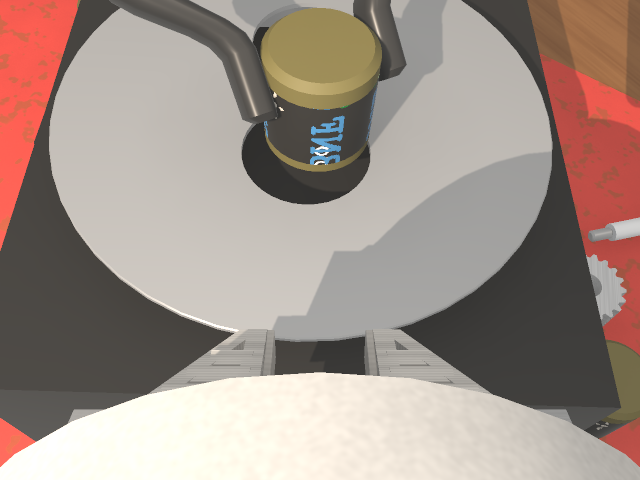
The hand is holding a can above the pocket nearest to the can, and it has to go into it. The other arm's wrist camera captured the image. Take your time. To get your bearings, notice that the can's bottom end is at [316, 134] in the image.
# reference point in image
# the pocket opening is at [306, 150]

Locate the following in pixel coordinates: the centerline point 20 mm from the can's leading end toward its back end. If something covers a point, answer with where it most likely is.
[319, 86]

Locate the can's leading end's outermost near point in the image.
[315, 170]

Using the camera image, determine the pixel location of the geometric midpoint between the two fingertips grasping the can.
[327, 99]

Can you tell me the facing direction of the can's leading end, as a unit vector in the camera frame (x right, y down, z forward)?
[-0.04, 0.51, 0.86]

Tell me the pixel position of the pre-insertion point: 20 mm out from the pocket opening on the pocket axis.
[308, 104]

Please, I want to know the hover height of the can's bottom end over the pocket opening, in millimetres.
1.5

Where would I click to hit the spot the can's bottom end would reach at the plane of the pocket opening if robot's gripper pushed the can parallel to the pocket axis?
[316, 137]

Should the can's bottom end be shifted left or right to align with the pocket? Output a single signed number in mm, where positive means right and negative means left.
-2.9

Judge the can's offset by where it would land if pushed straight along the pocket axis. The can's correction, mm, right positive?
-2.9 mm

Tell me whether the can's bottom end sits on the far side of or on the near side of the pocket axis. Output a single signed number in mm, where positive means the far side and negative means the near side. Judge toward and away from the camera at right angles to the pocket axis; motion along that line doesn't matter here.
+5.4

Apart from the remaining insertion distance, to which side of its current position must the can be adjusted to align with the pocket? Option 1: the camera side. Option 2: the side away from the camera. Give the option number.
1
